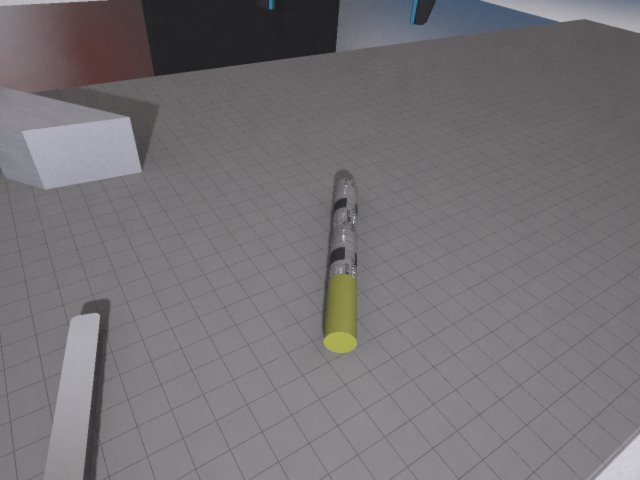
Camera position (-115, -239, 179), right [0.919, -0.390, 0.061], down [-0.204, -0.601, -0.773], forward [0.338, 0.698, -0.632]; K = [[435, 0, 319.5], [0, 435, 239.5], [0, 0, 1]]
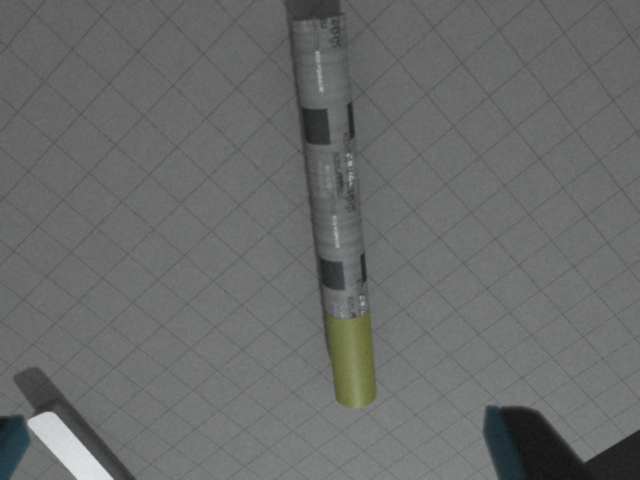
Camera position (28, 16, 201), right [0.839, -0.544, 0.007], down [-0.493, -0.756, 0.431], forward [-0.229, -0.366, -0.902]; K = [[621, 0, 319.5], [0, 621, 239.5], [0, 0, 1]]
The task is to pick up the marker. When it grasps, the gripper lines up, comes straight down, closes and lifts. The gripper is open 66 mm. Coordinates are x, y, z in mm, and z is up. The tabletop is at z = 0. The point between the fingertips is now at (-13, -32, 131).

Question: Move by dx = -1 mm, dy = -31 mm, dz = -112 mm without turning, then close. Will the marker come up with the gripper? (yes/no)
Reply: no
